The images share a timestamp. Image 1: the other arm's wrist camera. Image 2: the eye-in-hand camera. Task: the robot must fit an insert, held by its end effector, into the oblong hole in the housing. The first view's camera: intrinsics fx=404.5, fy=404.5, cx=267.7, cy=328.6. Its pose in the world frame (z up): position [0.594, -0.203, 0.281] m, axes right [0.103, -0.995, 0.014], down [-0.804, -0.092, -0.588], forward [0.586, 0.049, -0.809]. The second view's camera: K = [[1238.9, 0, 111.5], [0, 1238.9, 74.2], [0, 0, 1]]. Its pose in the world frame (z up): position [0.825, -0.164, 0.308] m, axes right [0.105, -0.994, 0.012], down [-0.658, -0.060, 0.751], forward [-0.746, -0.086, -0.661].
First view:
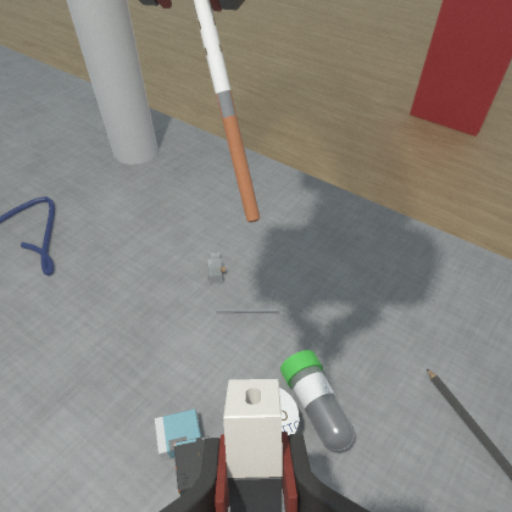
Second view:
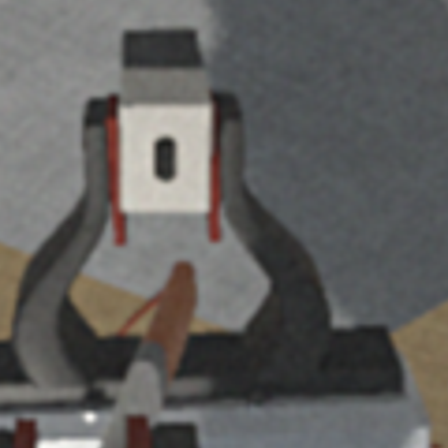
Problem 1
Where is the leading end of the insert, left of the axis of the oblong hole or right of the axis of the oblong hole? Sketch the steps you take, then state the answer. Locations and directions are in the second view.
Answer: Tip at (185, 284), oblong hole at (165, 159)
Gap along the axis ≈ 51.2 mm
Pushed straight in, it lands at (174, 154)
Its miss has a component of 9.1 px right
Scale that way ≈ 5.52 px/mm
Offset = 9.1 / 5.52 = 1.6 mm
=> right

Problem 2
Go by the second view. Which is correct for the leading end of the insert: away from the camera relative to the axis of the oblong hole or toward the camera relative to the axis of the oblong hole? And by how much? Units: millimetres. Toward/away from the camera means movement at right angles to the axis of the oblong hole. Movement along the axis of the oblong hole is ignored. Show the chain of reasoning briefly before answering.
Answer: The second view: tip at (185, 284), oblong hole at (165, 159)
The first view: tip at (253, 220), oblong hole at (253, 396)
Let g be the gap along the axis, d the offset away from the second view's camera, and s the offset to the right in the second view
s ≈ 1.7 mm
In the second view it looks 17.9 mm out along the axis: 0.36 g + 0.93 d - 0.01 s = 17.9
In the first view it looks 43.8 mm out along the axis: 0.85 g - 0.53 d + 0.02 s = 43.8
Solving: g = 51.2 mm, d = -0.5 mm
=> toward, 0.5 mm

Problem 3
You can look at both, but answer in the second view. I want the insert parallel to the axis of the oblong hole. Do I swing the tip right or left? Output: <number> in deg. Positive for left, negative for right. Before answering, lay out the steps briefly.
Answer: Tip at (185, 284)
30 mm back along its center line: (142, 397)
If it were straight, that would be at (195, 401)
The difference has a component of 52.5 px left
At about 8.42 px/mm, that's 52.5 / 8.42 = 6.2 mm
Its back end leans asin(6.2 / 30) = 12° that way, so its tip points right
=> 12
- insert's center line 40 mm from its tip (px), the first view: (209, 34)
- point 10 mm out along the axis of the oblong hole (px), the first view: (252, 366)
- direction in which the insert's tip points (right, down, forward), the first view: [0.22, 0.90, 0.38]
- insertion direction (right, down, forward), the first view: [0.02, 0.92, 0.39]
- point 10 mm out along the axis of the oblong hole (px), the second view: (166, 180)
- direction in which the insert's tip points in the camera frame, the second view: [0.22, -0.29, 0.93]
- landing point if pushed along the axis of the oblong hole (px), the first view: (258, 394)
